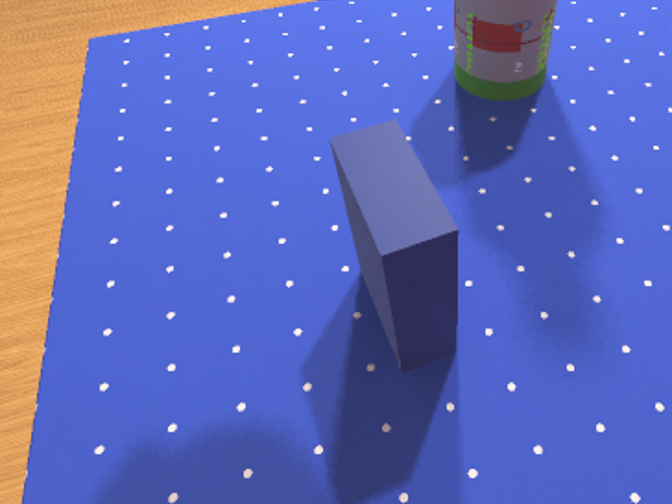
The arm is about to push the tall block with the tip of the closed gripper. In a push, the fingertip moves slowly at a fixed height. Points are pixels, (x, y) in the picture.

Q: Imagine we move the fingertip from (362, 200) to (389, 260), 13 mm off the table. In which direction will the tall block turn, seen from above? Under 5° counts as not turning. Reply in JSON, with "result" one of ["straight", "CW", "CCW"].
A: {"result": "straight"}
